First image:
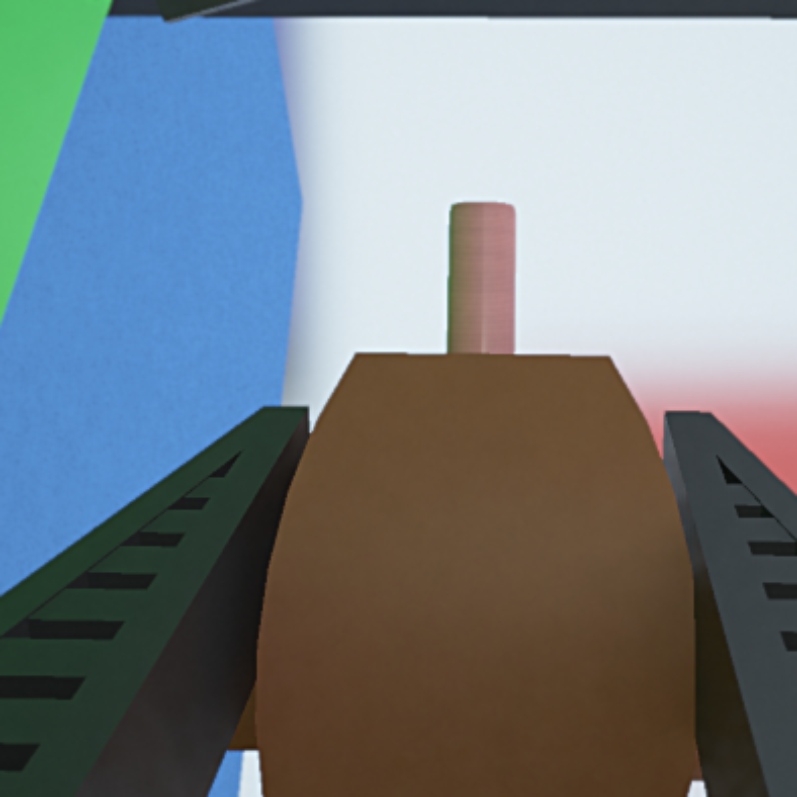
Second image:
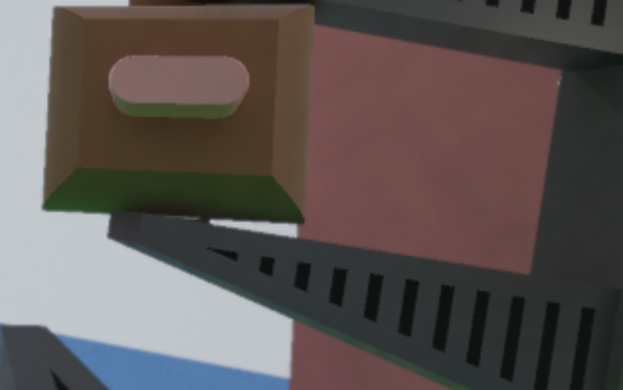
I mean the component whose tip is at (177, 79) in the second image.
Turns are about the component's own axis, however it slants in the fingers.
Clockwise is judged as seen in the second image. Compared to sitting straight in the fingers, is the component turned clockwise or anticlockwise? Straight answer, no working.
Anticlockwise

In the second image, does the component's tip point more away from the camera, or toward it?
Toward
